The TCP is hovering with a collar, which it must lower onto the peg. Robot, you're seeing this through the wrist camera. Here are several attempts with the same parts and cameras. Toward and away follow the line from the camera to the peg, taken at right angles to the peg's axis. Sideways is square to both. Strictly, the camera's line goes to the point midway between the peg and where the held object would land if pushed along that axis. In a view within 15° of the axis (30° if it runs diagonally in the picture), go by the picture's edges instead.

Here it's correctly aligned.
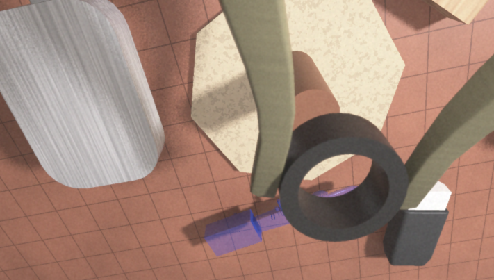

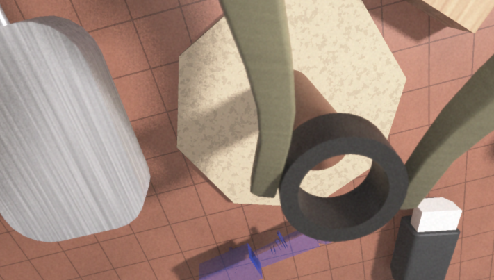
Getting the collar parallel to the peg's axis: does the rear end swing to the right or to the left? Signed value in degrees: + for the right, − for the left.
5
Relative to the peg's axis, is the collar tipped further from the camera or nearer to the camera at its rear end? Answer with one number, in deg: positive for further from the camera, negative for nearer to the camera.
0
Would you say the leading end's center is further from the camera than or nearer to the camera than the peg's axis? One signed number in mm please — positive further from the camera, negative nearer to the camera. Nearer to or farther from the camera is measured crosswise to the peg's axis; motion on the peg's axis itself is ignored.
0

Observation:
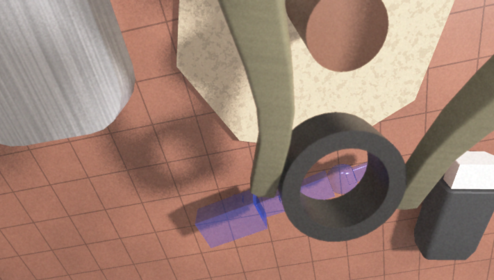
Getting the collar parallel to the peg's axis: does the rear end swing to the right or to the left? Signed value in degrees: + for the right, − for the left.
-6
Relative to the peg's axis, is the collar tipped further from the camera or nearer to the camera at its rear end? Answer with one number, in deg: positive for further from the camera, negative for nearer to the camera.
-2
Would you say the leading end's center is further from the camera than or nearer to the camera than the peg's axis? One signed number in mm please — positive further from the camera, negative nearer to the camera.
24

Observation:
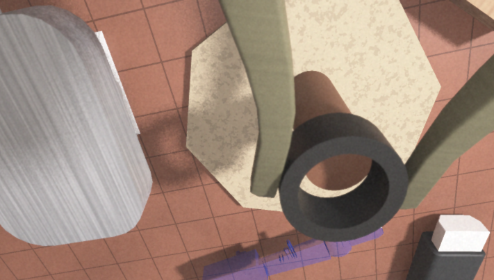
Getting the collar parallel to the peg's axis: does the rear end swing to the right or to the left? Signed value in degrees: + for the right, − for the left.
0
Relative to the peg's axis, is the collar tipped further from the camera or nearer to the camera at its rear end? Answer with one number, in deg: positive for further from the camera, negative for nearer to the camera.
0

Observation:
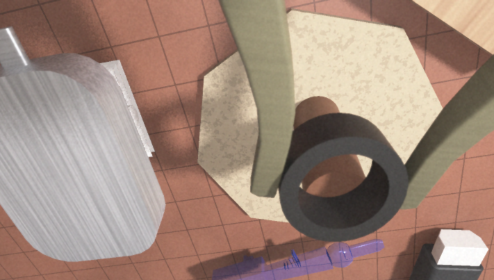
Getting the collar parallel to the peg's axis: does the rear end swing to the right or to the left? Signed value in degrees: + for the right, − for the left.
-3
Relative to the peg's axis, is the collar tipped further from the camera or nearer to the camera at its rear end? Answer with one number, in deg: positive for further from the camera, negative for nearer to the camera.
-2
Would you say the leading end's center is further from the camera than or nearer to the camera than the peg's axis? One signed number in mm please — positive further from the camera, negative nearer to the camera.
-12

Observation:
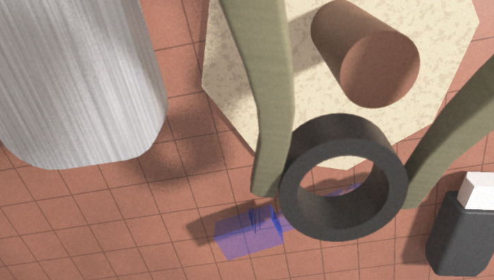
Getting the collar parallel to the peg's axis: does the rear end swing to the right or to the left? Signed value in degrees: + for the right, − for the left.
1
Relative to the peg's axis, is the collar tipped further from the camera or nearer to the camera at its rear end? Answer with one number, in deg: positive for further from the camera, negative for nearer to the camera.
0
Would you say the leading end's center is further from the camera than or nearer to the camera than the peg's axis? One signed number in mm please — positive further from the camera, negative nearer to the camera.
13

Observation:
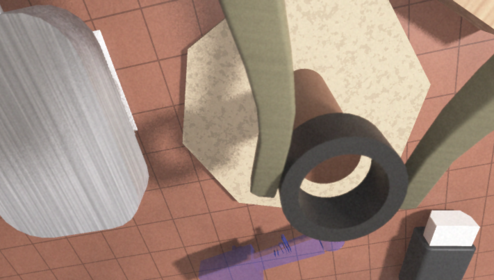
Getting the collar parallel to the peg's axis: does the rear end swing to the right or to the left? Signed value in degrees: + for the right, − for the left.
-1
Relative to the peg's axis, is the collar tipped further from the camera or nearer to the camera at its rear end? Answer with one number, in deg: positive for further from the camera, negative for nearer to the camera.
1

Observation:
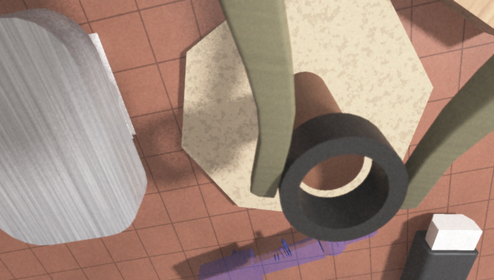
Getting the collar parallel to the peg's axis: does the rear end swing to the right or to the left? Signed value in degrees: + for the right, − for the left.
0
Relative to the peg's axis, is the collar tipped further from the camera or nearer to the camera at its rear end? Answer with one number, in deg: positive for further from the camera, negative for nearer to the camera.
0
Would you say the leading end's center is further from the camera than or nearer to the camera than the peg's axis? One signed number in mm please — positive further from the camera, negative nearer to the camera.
0
